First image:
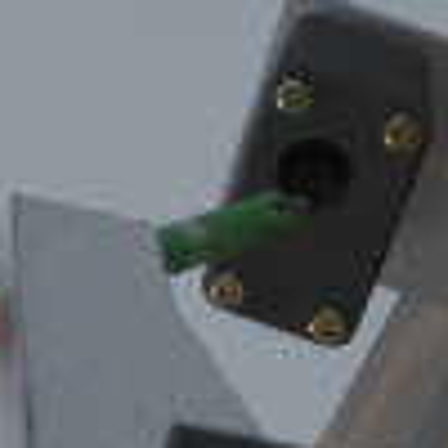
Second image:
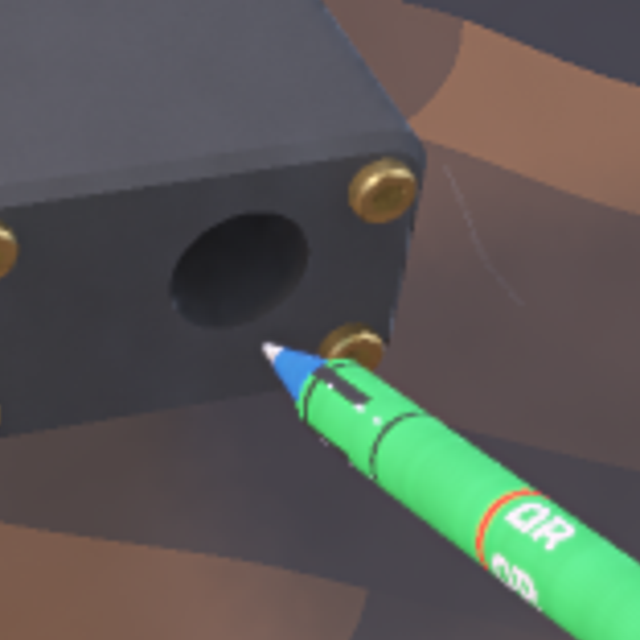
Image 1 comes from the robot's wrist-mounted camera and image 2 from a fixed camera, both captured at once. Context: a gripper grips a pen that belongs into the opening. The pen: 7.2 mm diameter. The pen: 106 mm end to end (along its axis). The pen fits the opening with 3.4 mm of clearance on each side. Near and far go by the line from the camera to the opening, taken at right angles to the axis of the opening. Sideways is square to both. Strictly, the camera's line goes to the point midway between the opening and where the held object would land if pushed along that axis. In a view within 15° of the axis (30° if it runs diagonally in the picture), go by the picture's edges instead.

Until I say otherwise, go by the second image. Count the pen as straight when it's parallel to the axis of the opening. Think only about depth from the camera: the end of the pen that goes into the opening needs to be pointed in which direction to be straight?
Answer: Toward the camera
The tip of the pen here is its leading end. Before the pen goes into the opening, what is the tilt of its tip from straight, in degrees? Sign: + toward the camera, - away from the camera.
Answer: -16°
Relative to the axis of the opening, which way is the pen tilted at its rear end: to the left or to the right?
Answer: Right
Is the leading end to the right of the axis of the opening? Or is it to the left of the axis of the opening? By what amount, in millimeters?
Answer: Left, 1.4 mm
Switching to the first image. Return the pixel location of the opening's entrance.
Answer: (314, 176)
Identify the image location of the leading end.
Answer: (307, 202)
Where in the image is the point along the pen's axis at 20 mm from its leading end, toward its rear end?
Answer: (259, 219)
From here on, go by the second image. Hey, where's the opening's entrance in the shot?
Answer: (239, 271)
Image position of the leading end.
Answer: (267, 348)
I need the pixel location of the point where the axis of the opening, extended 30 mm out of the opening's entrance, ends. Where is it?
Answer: (371, 493)
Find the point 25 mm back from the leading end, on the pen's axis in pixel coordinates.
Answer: (405, 451)
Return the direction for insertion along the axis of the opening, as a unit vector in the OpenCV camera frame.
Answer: [-0.31, -0.56, 0.77]
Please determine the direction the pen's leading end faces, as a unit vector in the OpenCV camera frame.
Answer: [-0.37, -0.23, 0.90]
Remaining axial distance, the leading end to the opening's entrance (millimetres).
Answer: 10.5 mm
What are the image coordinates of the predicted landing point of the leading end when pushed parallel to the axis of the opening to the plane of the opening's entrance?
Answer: (224, 274)
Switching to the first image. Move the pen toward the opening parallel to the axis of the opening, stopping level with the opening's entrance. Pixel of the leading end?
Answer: (312, 184)
